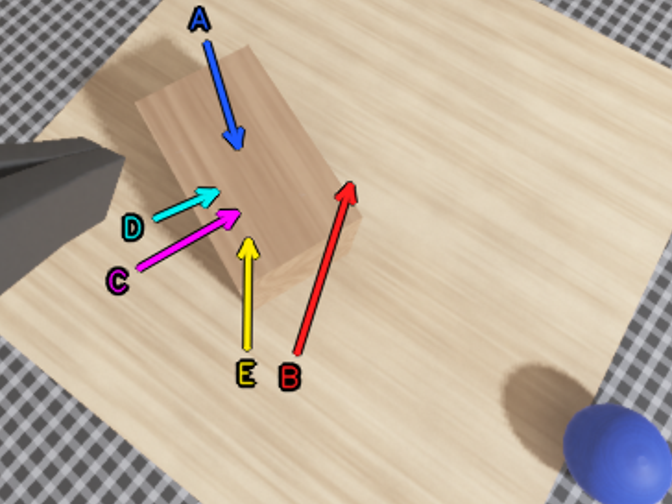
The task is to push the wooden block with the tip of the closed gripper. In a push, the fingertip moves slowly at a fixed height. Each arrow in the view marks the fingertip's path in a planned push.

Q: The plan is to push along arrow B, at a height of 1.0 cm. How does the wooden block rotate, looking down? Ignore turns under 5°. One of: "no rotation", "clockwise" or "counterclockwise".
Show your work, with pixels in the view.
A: The push goes from (297, 352) to (350, 185).
In the view, it goes mostly up.
The center of mass is at (250, 184). Projected to the push's height, it's at (253, 199).
The push's line passes right of the center of mass.
Pushing up, right of the center of mass, turns it counterclockwise.
Answer: counterclockwise
